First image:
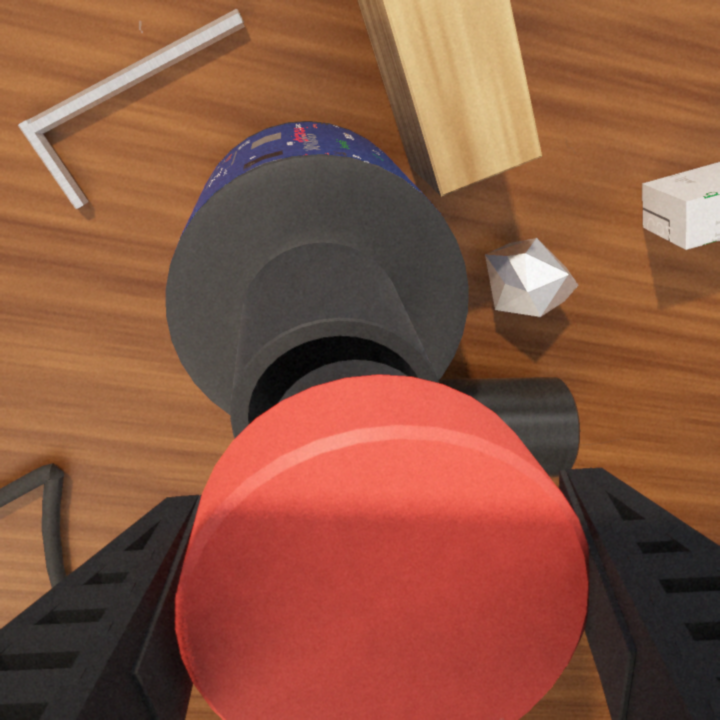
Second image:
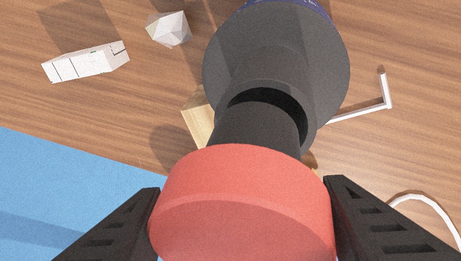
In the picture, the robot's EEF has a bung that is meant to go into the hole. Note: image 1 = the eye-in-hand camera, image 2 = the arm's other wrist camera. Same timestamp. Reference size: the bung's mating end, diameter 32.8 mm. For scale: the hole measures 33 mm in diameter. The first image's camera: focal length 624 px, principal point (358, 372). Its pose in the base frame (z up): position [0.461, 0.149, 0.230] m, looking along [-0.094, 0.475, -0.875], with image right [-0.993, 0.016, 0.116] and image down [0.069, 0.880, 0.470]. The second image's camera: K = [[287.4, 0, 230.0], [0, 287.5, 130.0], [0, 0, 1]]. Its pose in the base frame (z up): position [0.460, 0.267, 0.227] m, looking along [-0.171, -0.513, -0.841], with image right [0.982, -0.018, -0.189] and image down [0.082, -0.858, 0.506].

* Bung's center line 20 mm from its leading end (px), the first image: (366, 501)
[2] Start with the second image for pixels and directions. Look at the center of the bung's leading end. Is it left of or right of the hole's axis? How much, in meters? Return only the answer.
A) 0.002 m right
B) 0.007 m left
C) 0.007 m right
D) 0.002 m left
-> D
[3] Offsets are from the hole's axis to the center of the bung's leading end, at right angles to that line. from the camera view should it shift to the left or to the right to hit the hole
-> to the right
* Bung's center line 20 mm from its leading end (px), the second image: (249, 178)
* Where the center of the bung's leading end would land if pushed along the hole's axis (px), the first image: (349, 417)
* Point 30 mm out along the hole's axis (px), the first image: (356, 527)
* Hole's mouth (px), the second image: (263, 127)
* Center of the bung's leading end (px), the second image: (255, 136)
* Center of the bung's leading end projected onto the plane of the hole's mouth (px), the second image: (258, 125)
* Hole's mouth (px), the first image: (337, 416)
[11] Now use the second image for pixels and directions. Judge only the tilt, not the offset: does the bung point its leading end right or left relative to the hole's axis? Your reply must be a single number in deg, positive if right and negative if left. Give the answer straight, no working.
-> -2.1
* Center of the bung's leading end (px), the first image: (353, 441)
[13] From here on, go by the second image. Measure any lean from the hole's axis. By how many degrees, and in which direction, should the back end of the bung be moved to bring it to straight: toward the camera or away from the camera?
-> 8.5°, toward the camera
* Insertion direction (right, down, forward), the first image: [-0.12, -0.47, 0.87]
